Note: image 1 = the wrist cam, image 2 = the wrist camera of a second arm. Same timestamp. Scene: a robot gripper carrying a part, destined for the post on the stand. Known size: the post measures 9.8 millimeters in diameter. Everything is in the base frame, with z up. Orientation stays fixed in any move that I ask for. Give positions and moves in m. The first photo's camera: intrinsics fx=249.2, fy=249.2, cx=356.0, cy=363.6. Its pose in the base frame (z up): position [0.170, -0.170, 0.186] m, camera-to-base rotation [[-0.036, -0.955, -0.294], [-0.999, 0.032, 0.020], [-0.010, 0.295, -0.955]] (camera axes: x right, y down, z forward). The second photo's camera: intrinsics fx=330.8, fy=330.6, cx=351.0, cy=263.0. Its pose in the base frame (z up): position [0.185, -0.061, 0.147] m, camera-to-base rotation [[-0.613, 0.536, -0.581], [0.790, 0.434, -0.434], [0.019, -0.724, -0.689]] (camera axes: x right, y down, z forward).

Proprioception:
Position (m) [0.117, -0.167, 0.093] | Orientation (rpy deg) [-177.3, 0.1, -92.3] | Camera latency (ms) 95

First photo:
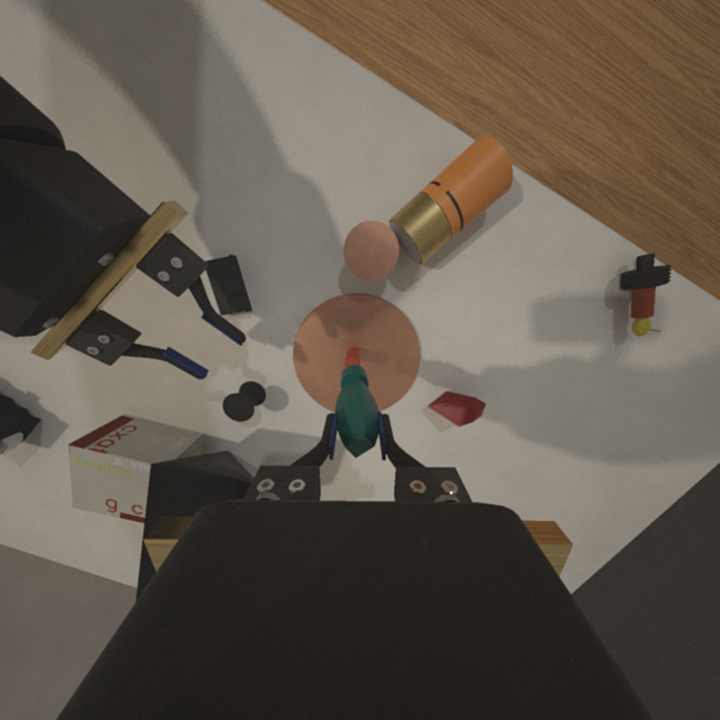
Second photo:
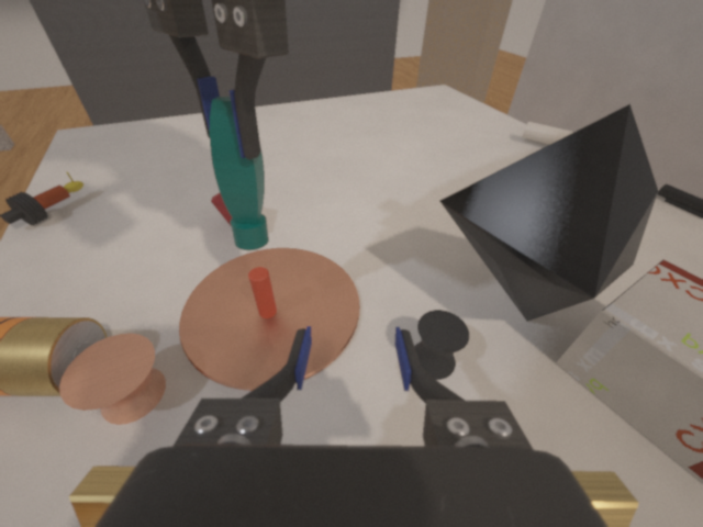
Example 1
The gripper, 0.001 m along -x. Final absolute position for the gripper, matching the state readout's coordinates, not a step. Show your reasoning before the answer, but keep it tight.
Now at [0.117, -0.167, 0.093]
Move by [-0.001, 0.000, 0.000]
x: 0.117 - 0.001 = 0.116
y: -0.167 + 0.000 = -0.167
z: 0.093 + 0.000 = 0.093
Answer: [0.116, -0.167, 0.093]
